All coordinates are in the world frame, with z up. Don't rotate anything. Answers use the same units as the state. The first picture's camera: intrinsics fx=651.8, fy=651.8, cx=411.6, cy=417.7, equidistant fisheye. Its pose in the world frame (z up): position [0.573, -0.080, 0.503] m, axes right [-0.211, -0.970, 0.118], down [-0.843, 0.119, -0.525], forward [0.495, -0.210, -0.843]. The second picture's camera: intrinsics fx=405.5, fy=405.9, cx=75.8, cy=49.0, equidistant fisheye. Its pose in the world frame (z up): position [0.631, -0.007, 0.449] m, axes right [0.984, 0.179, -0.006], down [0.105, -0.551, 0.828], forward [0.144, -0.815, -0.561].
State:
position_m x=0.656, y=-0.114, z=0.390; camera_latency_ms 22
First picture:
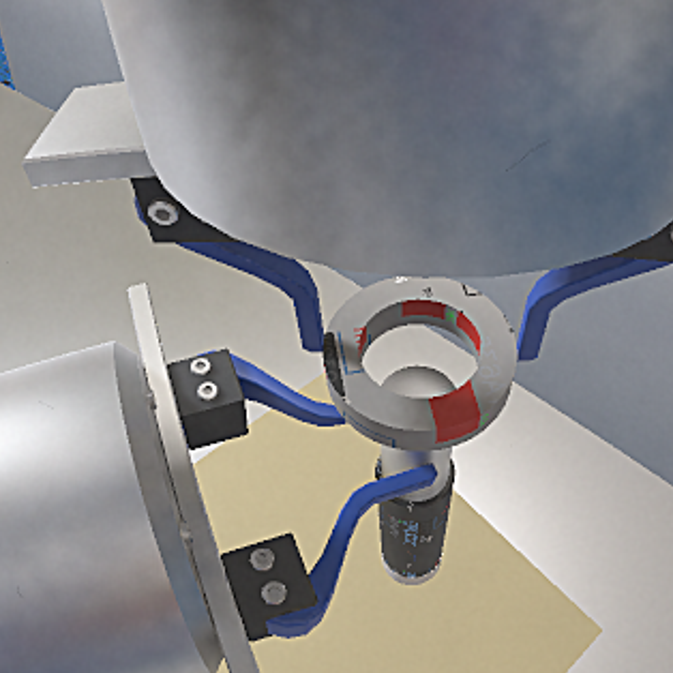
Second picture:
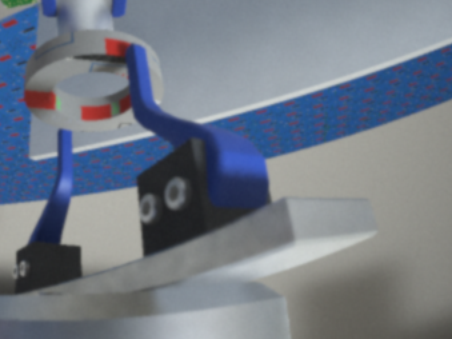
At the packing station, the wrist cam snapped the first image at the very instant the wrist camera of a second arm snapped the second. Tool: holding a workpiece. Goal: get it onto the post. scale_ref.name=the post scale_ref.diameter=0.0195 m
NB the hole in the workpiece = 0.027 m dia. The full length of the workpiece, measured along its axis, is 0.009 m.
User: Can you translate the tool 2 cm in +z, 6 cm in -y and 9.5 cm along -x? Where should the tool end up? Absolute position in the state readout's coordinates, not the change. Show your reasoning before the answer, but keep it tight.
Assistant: Now at x=0.656, y=-0.114, z=0.390
Move by x=-0.095, y=-0.060, z=0.020
x: 0.656 - 0.095 = 0.561
y: -0.114 - 0.060 = -0.174
z: 0.390 + 0.020 = 0.410
=> x=0.561, y=-0.174, z=0.410

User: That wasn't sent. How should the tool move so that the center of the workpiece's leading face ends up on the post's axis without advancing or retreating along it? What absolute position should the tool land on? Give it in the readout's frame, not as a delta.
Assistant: x=0.654, y=-0.113, z=0.390
